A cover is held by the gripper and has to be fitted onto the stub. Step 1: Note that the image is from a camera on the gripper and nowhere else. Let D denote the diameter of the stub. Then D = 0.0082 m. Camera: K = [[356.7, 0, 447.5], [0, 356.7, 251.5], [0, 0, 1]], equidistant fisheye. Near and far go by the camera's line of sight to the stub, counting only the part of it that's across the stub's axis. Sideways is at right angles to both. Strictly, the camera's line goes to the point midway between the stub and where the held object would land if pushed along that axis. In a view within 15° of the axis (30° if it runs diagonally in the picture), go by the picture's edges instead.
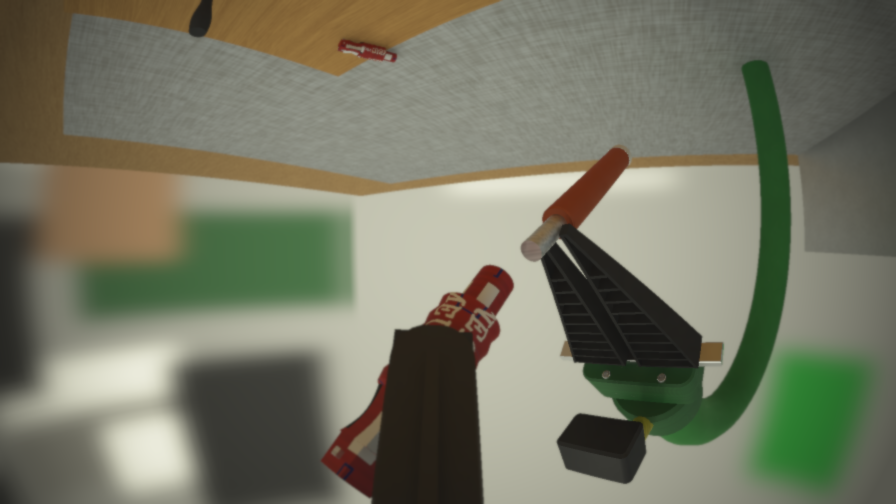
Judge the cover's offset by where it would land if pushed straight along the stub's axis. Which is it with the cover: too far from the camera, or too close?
Too far from the camera, 11 mm.

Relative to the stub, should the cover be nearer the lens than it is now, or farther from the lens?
Nearer

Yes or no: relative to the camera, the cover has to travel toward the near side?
Yes

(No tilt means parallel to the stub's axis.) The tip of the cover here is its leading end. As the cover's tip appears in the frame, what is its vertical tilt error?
Tip tilted up

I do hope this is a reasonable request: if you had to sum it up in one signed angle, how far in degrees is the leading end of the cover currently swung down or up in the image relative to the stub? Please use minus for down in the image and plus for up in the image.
+8°

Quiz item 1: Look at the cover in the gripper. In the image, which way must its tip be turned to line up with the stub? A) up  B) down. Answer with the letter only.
B
